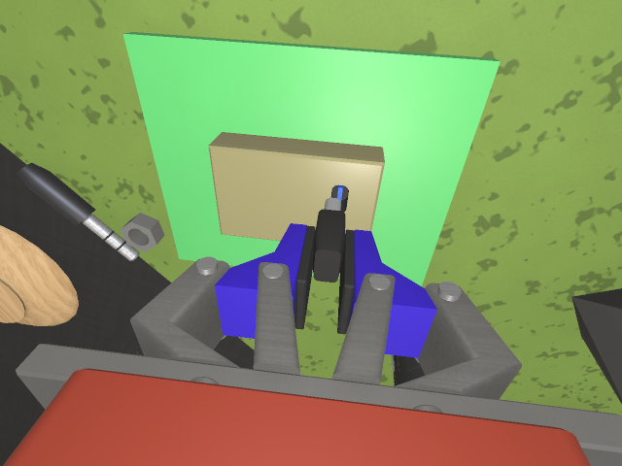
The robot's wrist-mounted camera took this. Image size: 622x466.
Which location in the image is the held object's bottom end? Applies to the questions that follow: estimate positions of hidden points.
[332, 211]
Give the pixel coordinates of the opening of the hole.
[339, 199]
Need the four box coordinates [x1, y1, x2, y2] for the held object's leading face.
[323, 197, 341, 225]
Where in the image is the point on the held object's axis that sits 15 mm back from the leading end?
[329, 236]
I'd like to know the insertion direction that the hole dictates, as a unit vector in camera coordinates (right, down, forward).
[0.12, -0.58, 0.80]
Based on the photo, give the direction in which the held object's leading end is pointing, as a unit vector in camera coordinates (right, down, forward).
[0.10, -0.57, 0.82]
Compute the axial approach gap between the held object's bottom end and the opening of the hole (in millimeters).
8.4
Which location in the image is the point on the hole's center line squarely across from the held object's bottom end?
[337, 211]
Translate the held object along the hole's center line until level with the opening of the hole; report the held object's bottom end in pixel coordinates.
[333, 199]
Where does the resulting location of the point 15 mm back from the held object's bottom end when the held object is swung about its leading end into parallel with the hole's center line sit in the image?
[328, 237]
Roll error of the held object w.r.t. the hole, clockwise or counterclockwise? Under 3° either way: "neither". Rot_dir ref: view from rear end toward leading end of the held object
neither
